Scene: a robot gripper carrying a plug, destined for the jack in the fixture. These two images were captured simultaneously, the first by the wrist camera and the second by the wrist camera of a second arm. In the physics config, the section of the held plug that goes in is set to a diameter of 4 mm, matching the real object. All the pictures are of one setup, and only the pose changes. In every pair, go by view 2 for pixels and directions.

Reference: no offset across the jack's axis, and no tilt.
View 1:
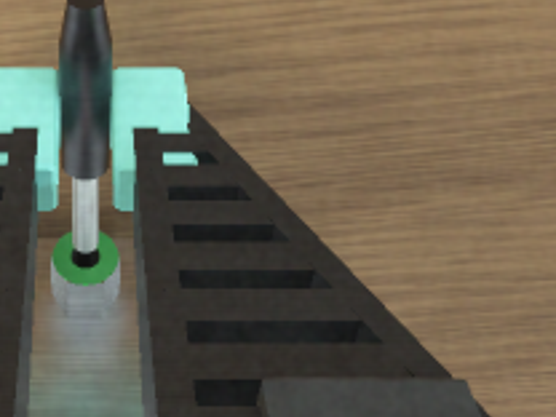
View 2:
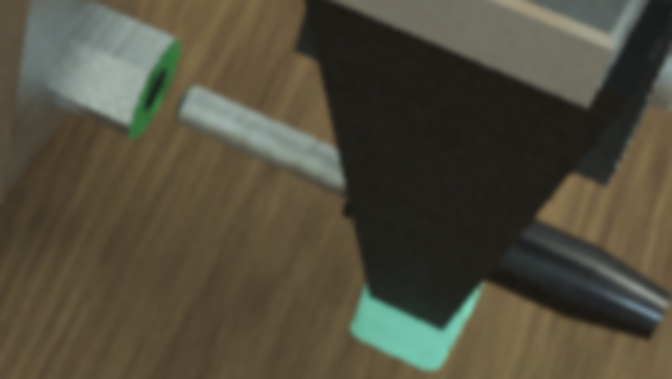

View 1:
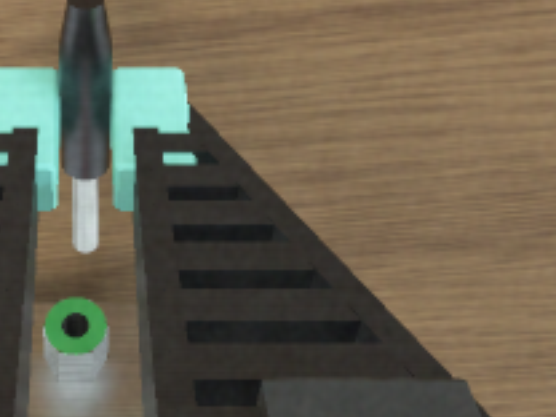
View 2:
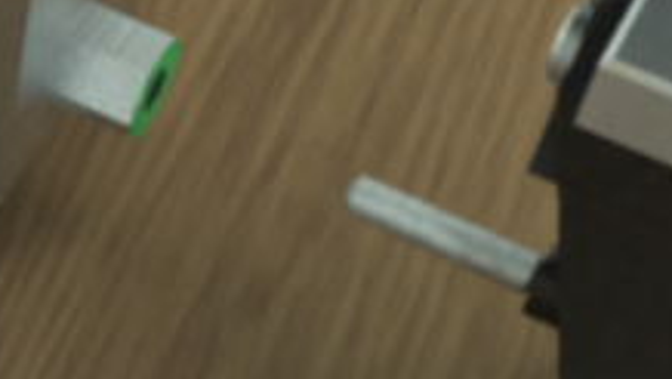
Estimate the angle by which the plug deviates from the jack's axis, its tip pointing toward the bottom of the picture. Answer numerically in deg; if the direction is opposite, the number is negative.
0

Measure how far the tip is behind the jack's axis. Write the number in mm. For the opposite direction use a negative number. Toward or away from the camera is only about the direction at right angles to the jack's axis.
-1.1

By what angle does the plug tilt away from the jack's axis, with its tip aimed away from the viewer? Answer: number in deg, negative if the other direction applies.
0
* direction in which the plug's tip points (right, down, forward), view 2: [-0.84, -0.42, 0.36]
